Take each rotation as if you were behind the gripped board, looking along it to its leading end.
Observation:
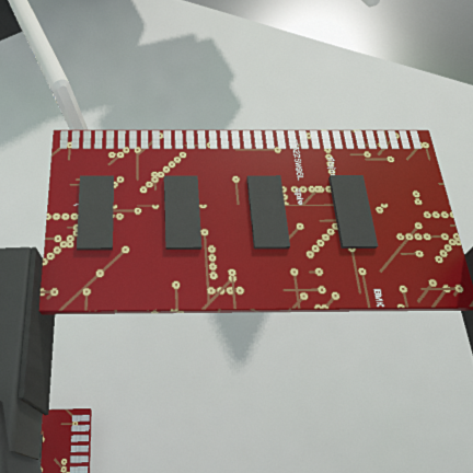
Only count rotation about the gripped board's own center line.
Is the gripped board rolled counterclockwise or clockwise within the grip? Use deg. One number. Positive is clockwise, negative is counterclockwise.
5
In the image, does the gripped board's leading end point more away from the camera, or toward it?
away
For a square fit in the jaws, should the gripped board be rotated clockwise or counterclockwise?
counterclockwise
